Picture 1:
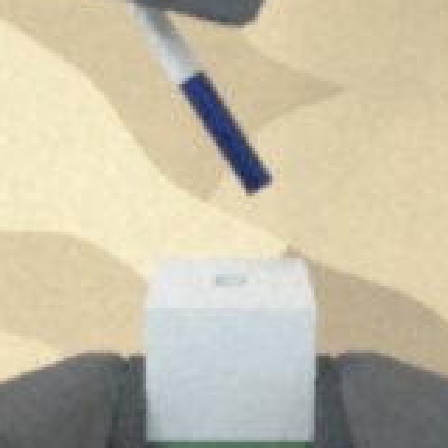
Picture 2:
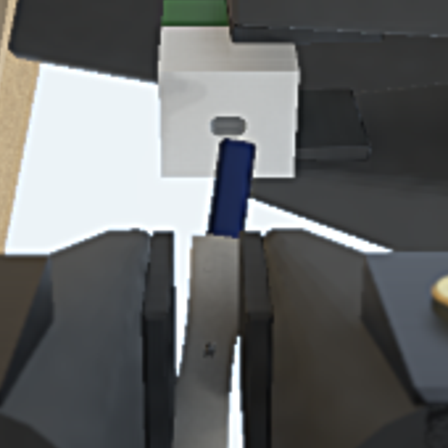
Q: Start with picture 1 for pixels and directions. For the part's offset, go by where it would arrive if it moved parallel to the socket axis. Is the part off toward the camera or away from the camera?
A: toward the camera
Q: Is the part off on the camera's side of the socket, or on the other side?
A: the camera's side
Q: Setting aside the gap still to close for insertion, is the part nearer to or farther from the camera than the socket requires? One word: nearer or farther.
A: nearer
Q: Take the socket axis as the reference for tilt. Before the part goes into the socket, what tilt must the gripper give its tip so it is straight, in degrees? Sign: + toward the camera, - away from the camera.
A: -9°
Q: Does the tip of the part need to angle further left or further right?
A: Further left
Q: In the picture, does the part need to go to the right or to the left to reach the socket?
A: It needs to go to the left.
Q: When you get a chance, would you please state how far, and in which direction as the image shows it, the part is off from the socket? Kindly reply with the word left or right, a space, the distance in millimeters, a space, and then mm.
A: right 3.0 mm
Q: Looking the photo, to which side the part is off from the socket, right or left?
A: Right
